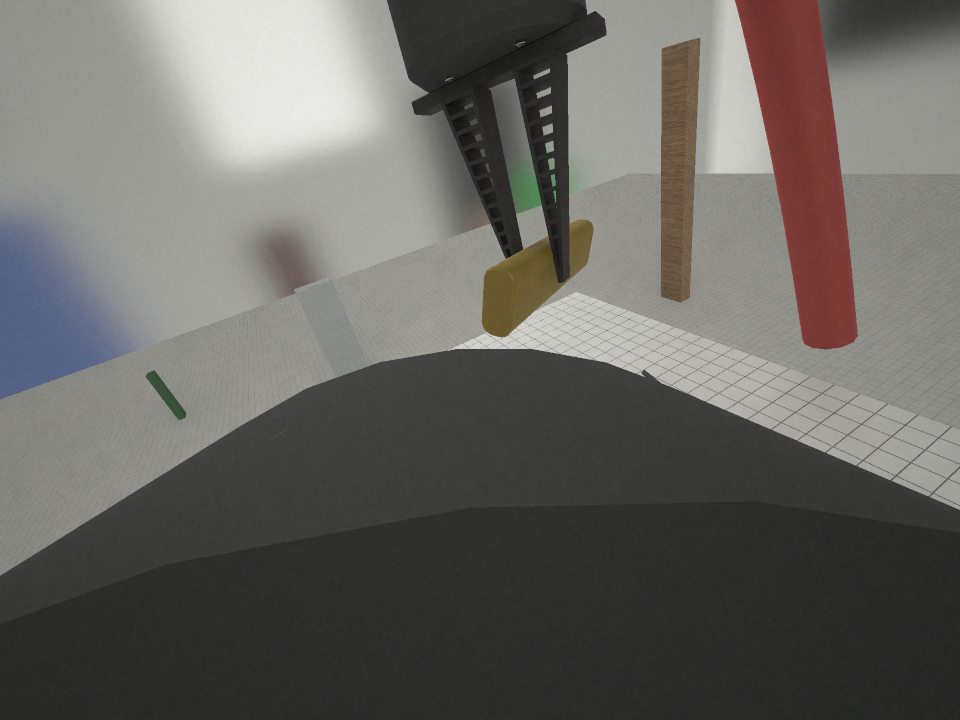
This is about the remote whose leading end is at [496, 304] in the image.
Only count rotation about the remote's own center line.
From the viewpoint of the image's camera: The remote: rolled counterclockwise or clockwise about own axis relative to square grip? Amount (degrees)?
clockwise, 20 degrees
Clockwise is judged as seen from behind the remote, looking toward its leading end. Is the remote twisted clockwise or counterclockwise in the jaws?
counterclockwise
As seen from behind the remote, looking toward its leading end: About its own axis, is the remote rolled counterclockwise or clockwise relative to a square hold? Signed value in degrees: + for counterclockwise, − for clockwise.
20
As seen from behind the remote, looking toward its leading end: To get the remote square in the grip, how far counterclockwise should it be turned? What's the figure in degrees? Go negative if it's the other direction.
-20
